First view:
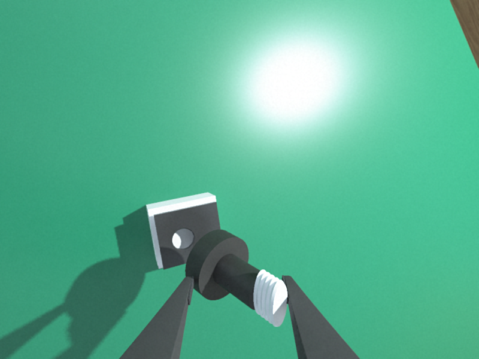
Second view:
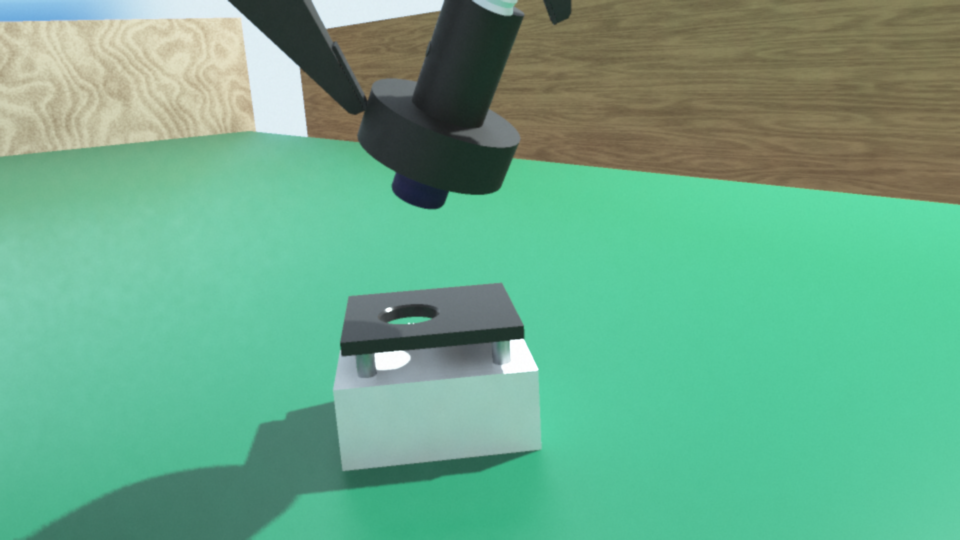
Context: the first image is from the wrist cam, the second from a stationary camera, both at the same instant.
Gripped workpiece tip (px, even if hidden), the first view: (200, 252)
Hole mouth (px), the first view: (183, 239)
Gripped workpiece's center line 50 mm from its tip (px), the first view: (258, 290)
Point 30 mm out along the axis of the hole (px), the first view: (192, 252)
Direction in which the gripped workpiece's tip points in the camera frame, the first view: [-0.69, -0.23, 0.68]
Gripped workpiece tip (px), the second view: (417, 196)
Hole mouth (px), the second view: (409, 313)
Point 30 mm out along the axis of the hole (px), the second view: (399, 205)
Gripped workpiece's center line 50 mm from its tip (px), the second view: (483, 9)
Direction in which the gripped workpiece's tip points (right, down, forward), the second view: [-0.34, 0.83, 0.43]
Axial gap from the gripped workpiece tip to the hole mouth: 32.2 mm
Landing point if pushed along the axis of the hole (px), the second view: (426, 312)
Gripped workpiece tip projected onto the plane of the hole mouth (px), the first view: (190, 238)
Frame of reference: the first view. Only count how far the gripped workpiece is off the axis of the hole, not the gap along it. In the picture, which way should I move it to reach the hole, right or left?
left
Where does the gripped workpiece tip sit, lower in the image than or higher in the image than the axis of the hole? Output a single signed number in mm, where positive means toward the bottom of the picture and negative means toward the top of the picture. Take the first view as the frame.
-0.1
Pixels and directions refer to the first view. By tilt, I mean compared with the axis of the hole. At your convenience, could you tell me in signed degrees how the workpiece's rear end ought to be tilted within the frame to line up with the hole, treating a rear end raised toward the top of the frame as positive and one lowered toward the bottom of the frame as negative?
+11°
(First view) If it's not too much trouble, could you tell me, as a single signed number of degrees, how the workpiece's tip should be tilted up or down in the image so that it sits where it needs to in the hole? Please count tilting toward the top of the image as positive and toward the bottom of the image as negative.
-11°
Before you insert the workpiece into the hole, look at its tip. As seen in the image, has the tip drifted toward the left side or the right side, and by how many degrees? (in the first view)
The left side, 24 degrees
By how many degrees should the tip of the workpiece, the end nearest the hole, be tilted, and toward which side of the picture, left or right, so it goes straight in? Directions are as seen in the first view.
24° to the right
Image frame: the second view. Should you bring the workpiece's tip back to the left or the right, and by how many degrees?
The right, 22°
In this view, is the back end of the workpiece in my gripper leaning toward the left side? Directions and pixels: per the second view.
No
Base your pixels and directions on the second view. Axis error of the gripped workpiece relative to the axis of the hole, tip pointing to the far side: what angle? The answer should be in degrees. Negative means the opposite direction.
15
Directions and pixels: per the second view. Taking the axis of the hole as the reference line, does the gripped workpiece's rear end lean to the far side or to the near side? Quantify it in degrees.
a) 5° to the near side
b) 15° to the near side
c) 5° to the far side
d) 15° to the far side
b
